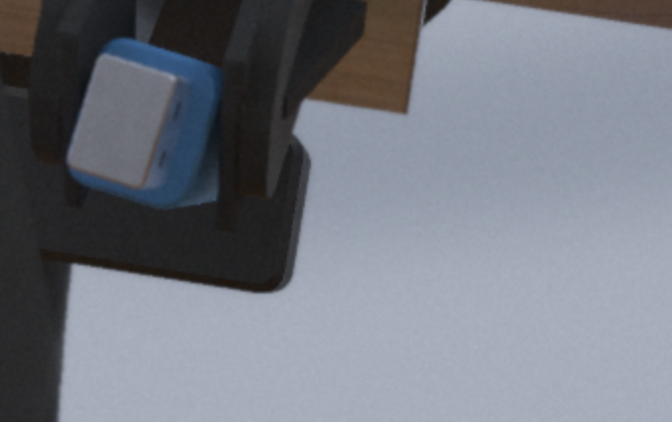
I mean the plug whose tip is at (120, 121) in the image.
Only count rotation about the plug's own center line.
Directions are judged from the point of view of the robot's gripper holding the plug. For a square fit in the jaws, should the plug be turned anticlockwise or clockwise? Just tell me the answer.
Clockwise
